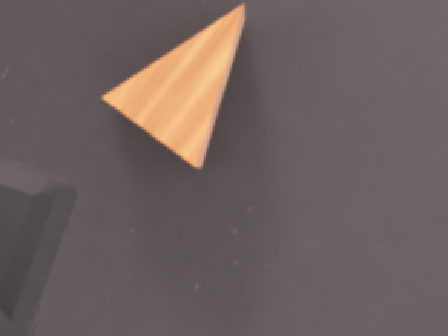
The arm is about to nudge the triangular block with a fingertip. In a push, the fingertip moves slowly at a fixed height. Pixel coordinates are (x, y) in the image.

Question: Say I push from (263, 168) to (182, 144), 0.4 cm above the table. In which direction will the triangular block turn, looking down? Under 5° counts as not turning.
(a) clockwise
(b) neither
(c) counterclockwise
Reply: a
